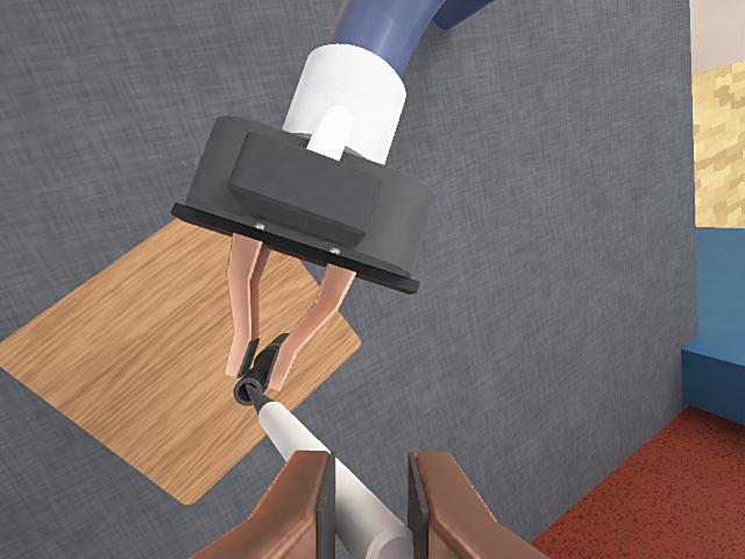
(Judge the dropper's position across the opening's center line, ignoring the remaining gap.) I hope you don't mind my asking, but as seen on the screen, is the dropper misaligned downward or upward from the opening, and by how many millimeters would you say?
Upward, 4 mm
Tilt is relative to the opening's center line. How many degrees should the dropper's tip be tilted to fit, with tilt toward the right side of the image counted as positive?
21°
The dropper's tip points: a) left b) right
a
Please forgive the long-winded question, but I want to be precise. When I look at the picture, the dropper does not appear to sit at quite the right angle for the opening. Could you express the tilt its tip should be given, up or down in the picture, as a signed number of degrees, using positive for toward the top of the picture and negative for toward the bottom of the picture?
+2°
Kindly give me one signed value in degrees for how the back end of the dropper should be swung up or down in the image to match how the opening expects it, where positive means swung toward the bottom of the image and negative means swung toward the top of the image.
+2°
